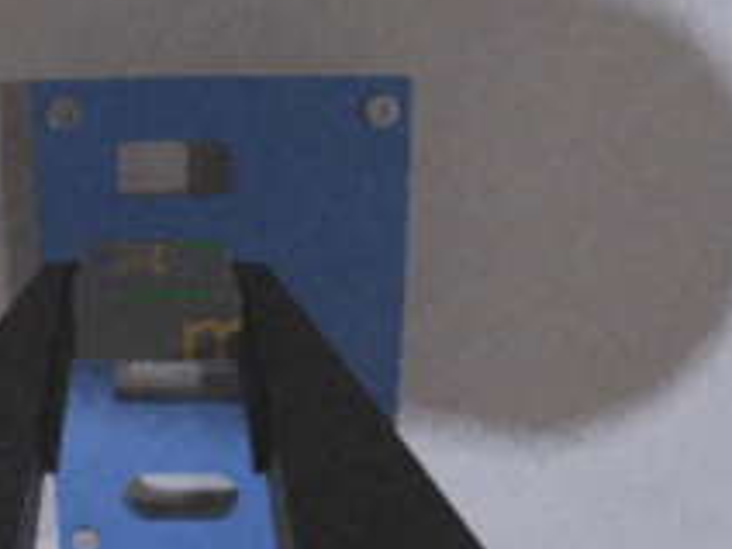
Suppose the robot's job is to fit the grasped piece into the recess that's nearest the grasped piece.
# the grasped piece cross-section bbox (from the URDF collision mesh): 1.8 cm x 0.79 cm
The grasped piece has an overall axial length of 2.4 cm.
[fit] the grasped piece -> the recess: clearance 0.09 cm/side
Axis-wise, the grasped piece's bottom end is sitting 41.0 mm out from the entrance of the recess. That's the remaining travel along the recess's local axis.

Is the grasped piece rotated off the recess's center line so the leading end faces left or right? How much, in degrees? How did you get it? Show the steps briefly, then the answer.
Leading end at [155, 269]
20 mm back along its center line: [155, 316]
If it were straight, that would be at [145, 317]
The difference has a component of 9.7 px right
At about 9.13 px/mm, that's 9.7 / 9.13 = 1.1 mm
Its rear end leans asin(1.1 / 20) = 3° that way, so its leading end points left
Final answer: 3° left
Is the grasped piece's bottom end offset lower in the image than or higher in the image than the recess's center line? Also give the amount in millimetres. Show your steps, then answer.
Leading end at [155, 269], recess at [175, 170]
Gap along the axis ≈ 41.0 mm
Pushed straight in, it lands at [168, 206]
Its miss has a component of 36.1 px down in the image
Scale that way ≈ 5.82 px/mm
Offset = 36.1 / 5.82 = 6.2 mm
Final answer: 6.2 mm lower
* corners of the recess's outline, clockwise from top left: [115, 142], [233, 141], [234, 198], [117, 199]
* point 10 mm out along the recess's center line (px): [172, 180]
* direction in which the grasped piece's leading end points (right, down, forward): [0.00, -0.29, 0.96]
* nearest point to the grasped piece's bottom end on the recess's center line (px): [164, 222]
